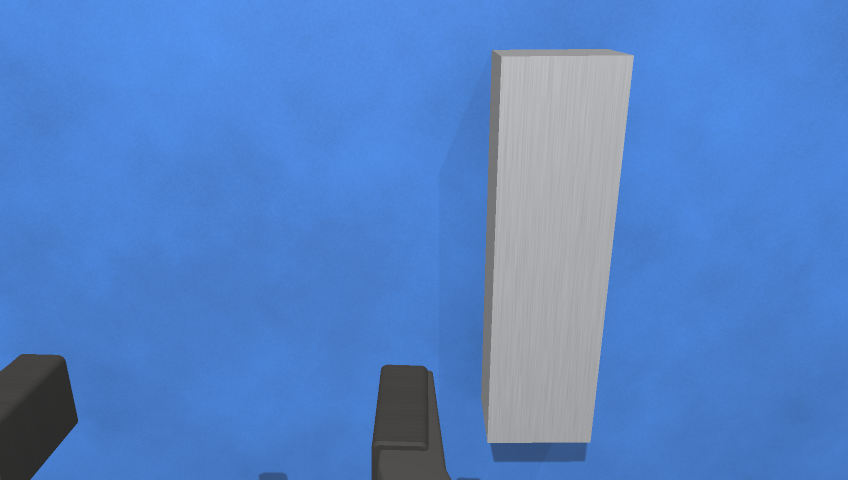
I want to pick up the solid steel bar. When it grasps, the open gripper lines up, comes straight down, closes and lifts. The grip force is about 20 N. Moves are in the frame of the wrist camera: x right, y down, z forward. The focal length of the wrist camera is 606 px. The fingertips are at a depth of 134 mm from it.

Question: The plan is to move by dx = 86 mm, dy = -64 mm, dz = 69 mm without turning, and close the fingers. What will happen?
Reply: It swings in the fingers, since they grip too far from its center of mass.
